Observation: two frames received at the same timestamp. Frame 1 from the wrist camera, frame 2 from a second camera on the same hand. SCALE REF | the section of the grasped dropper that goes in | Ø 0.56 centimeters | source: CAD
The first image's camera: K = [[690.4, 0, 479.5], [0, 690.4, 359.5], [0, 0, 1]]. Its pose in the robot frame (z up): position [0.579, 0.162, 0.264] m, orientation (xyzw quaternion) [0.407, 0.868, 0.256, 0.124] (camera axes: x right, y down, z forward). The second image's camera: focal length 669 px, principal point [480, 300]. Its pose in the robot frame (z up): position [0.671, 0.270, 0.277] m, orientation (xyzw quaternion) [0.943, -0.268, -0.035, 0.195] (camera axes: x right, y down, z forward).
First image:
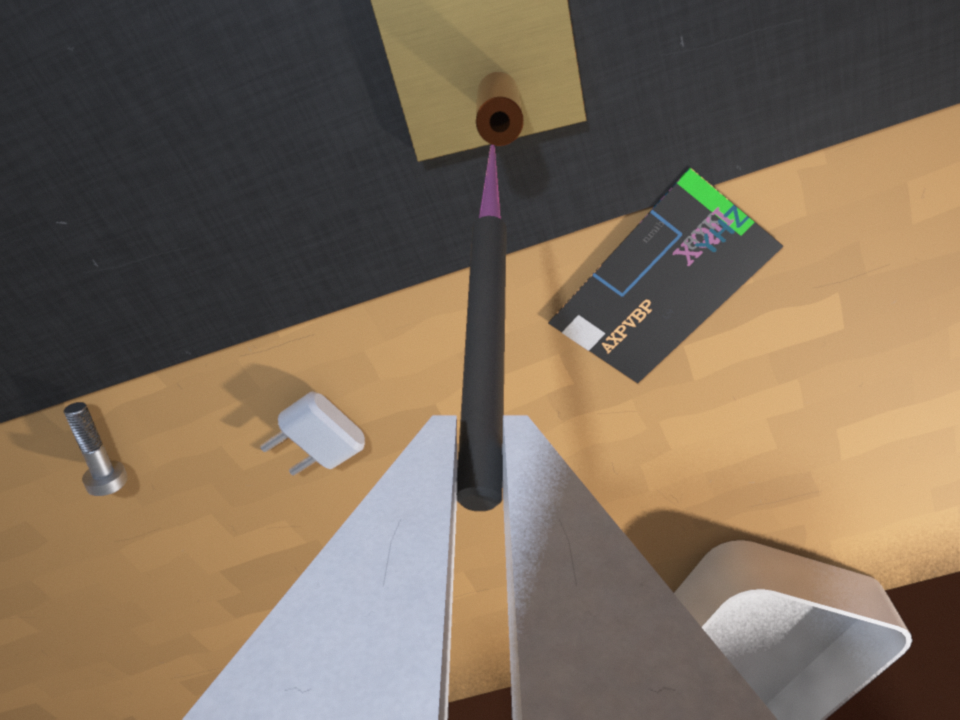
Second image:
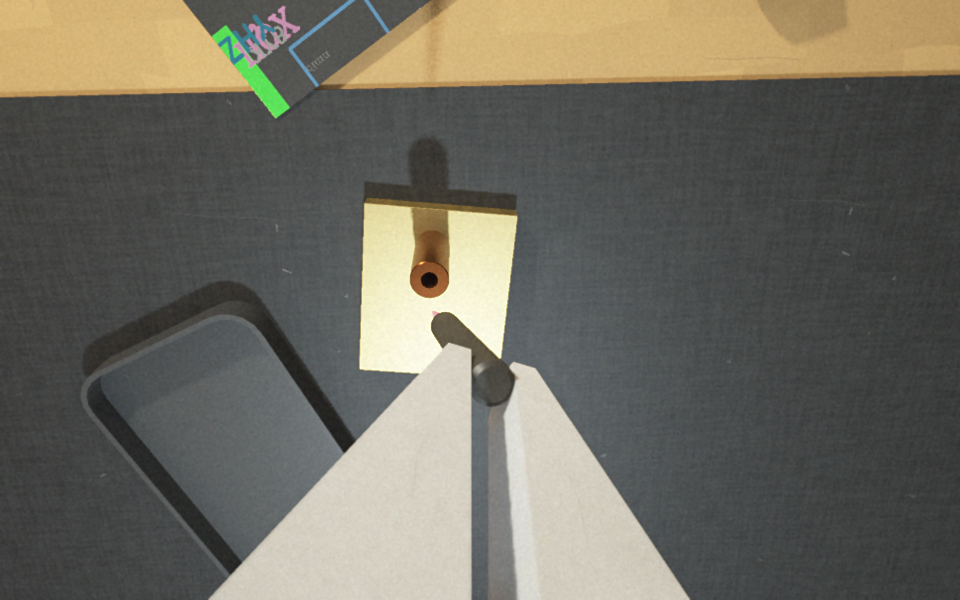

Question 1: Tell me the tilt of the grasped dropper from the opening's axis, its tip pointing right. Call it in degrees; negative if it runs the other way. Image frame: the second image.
-6
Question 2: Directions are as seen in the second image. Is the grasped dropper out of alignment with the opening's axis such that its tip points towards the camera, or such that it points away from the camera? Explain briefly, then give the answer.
Tip at [433, 312]
50 mm back along its center line: [452, 335]
If it were straight, that would be at [428, 389]
The difference has a component of 51.3 px towards the camera
At about 3.43 px/mm, that's 51.3 / 3.43 = 15.0 mm
Its tail end leans asin(15.0 / 50) = 17° that way, so its tip points away from the camera
So: away
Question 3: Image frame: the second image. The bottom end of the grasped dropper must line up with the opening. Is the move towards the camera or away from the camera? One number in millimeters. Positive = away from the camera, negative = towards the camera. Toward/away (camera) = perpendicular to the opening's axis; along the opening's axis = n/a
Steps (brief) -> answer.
The second image: tip at [433, 312], opening at [429, 280]
The first image: tip at [492, 146], opening at [499, 121]
Let g be the gap along the axis, d the offset away from the second image's camera, and s the offset to the right in the second image
s ≈ 2.3 mm
In the second image it looks 10.3 mm out along the axis: 0.36 g + 0.93 d - 0.01 s = 10.3
In the first image it looks 6.2 mm out along the axis: 0.24 g - 0.96 d + 0.15 s = 6.2
Solving: g = 27.0 mm, d = 0.6 mm
So: -0.6
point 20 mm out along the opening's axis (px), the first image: [500, 140]
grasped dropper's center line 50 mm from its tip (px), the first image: [487, 275]
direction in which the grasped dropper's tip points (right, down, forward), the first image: [0.03, -0.78, 0.62]
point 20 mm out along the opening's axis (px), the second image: [427, 301]
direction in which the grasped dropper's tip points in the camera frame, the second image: [-0.16, -0.10, 0.98]
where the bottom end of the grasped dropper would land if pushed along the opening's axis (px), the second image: [435, 282]
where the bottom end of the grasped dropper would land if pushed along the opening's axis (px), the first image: [491, 121]
